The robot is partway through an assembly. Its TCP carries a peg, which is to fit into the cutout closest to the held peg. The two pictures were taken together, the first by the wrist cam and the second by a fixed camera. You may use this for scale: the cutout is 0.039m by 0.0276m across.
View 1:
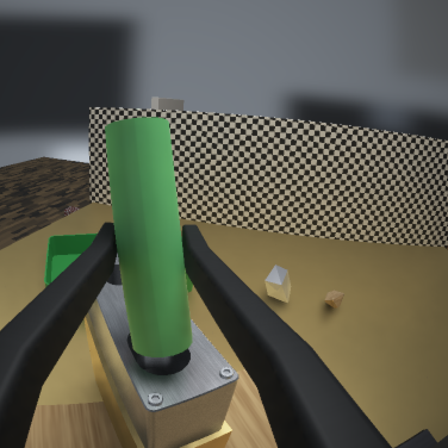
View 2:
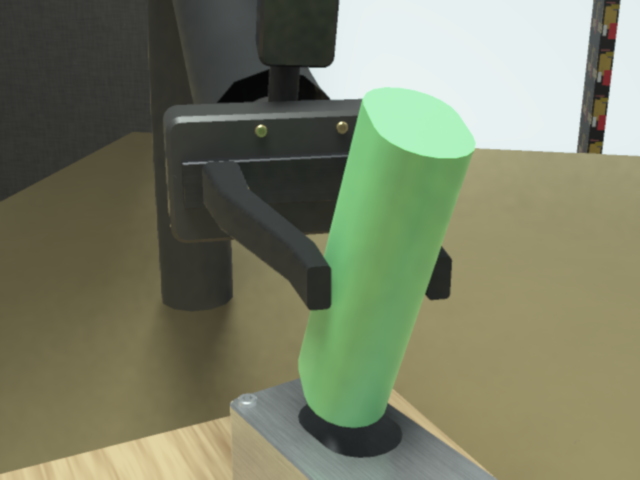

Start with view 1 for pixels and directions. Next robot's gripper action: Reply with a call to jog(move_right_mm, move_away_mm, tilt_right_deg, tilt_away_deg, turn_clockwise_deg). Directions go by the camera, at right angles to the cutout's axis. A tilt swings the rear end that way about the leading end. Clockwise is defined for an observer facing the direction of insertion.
jog(-1.9, 4.7, 8, -17, -22)
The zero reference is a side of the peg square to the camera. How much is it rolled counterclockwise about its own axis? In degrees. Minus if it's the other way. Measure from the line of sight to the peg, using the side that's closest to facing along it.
-3
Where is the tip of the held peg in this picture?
(162, 336)
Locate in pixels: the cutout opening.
(158, 347)
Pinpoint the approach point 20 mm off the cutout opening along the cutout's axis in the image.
(158, 319)
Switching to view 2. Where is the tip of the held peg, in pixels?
(341, 382)
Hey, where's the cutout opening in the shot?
(349, 424)
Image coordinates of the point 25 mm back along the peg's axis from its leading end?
(358, 325)
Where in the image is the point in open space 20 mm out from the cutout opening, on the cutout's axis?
(350, 370)
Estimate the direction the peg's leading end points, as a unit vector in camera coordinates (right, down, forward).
[-0.19, 0.81, 0.56]
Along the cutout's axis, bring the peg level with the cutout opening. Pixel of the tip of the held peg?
(341, 417)
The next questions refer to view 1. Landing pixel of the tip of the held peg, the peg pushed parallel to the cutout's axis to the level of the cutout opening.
(161, 353)
